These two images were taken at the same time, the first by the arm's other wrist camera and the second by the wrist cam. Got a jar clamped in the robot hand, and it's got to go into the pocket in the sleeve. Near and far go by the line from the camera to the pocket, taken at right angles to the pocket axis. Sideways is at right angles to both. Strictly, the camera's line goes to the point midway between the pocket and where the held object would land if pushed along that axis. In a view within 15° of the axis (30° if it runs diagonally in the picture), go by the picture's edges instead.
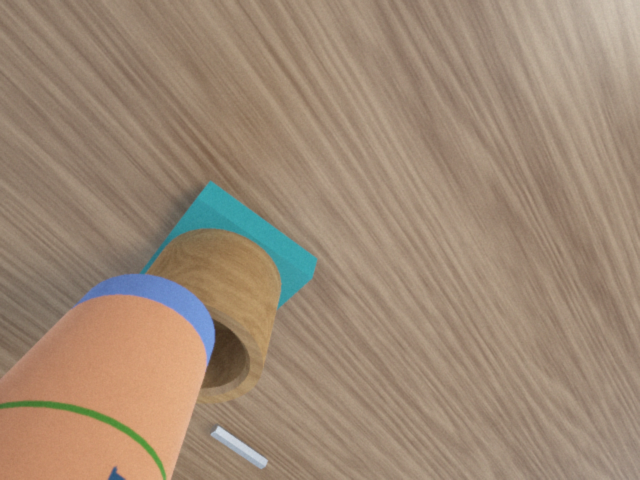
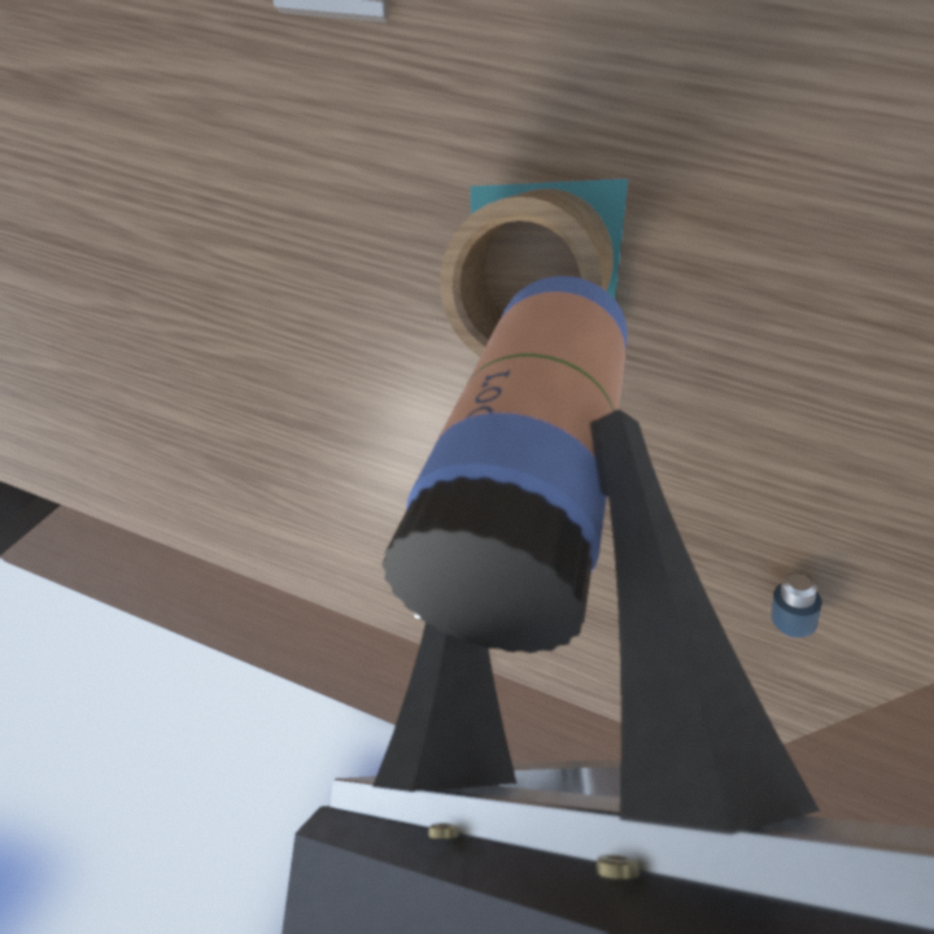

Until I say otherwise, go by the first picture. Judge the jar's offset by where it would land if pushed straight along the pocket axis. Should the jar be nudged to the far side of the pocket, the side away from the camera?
Yes

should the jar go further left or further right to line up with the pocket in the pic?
further right

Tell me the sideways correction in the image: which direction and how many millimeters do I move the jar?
Right, 13.7 mm

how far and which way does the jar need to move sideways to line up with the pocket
13.7 mm right

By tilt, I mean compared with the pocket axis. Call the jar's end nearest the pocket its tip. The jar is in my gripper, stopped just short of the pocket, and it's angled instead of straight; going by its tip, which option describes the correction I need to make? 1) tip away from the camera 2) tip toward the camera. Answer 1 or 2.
2

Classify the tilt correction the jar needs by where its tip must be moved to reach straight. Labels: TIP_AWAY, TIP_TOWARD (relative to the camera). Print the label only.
TIP_TOWARD

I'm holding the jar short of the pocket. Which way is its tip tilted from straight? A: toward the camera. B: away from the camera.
B
